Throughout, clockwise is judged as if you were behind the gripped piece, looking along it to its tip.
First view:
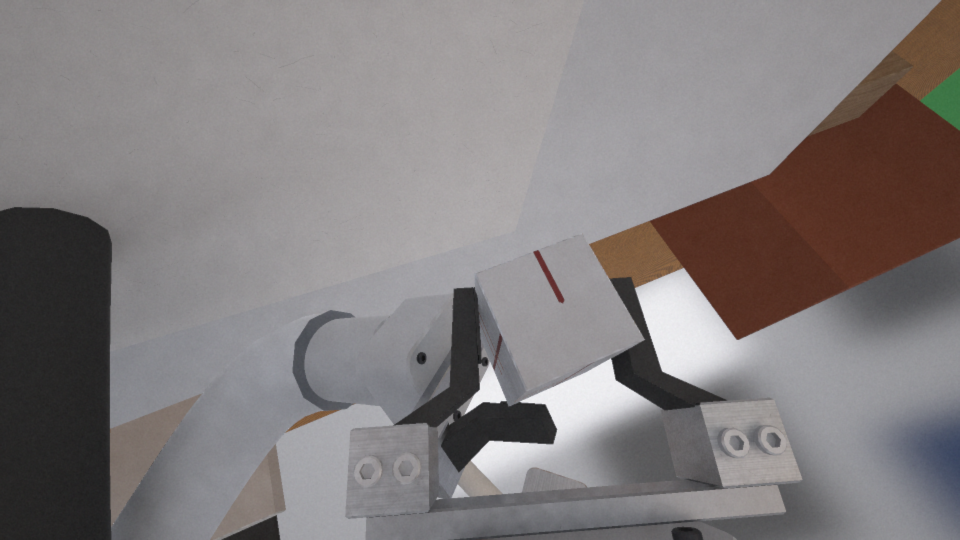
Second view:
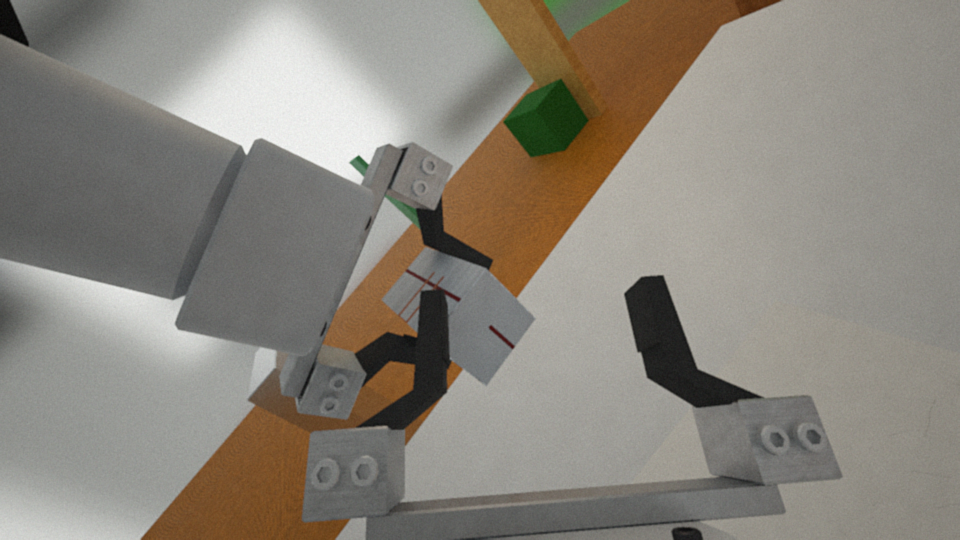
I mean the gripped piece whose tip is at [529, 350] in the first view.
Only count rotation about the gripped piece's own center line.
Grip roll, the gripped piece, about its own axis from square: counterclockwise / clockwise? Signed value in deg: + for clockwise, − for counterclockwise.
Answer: -18.4
